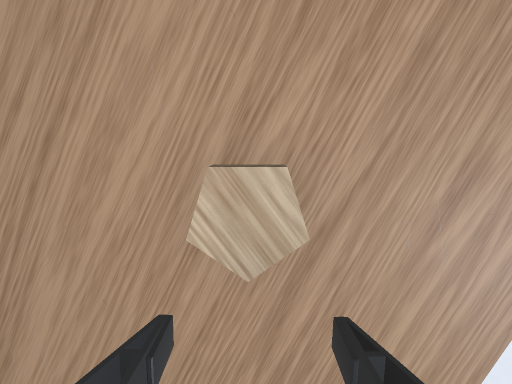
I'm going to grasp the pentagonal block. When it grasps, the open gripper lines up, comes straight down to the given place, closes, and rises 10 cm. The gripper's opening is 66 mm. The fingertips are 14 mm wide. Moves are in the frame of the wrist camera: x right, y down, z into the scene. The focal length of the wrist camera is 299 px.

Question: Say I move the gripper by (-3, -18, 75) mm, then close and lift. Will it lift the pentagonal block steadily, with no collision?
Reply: No
